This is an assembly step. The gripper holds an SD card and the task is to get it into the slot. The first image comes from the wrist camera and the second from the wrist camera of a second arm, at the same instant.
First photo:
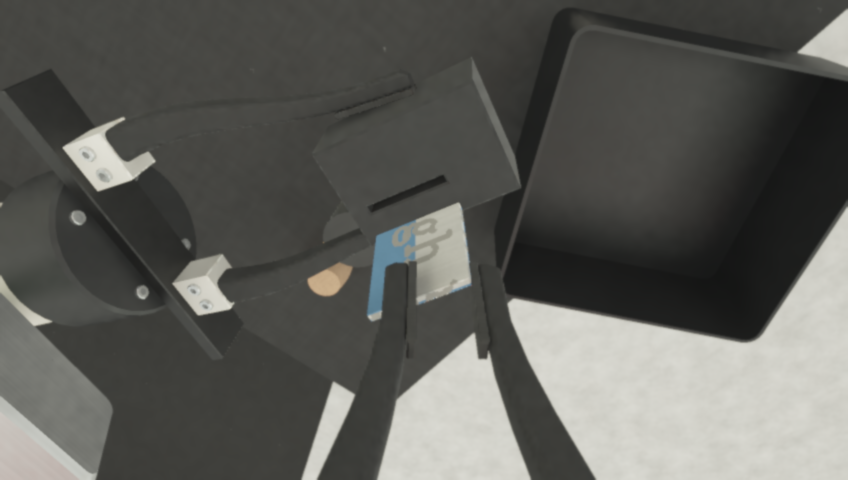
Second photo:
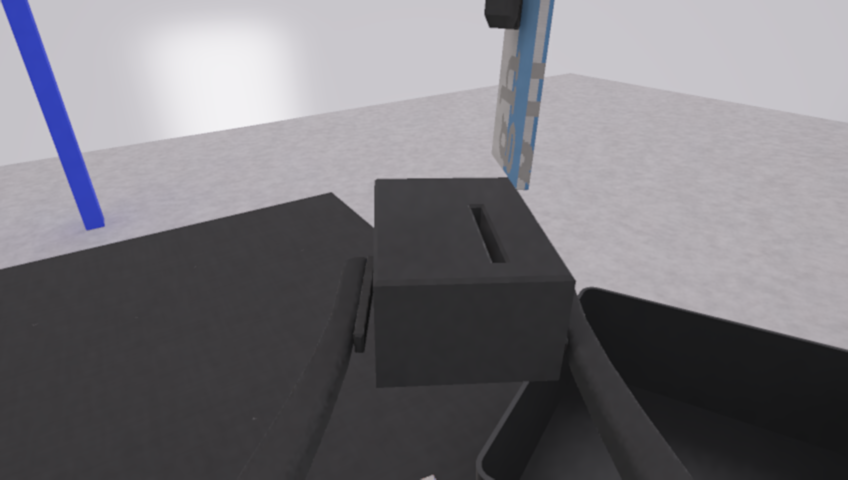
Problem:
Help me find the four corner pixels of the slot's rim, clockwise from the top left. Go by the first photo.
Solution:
(366, 207), (443, 175), (447, 182), (370, 214)

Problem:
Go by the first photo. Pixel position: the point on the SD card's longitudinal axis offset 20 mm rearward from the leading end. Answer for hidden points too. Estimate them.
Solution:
(418, 267)

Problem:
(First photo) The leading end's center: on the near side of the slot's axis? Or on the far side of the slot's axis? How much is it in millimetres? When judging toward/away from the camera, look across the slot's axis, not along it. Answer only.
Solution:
1.4 mm to the far side

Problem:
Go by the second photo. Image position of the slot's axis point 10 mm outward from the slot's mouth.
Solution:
(490, 181)

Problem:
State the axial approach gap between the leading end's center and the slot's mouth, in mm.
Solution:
10.9

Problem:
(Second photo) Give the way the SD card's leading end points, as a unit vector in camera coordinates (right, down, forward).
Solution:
[-0.05, 0.92, 0.39]

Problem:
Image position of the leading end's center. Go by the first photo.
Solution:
(418, 222)

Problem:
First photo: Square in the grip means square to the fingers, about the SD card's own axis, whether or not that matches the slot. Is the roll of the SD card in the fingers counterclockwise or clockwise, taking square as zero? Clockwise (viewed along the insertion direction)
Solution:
counterclockwise

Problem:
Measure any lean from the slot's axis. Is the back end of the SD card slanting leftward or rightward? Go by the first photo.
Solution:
It slants rightward.

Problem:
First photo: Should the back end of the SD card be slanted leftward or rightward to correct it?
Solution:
It should be slanted leftward.

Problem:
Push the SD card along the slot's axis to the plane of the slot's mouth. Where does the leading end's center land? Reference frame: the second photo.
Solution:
(502, 223)

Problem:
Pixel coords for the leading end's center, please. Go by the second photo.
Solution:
(507, 170)

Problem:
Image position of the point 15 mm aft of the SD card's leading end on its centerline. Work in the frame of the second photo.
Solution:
(517, 88)

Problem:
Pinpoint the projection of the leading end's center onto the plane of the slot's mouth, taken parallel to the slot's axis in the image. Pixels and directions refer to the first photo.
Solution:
(421, 202)

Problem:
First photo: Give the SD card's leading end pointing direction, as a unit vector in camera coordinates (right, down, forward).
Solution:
[-0.01, -0.55, 0.83]

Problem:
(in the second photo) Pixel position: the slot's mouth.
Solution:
(486, 230)

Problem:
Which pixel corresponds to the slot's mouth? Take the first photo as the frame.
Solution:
(406, 195)

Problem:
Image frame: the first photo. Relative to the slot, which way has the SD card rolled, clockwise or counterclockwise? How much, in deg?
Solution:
2° clockwise

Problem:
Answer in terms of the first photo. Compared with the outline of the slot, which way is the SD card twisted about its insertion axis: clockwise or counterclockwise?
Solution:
It's twisted clockwise.

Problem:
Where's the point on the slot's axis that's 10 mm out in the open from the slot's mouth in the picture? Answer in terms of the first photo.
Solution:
(402, 213)
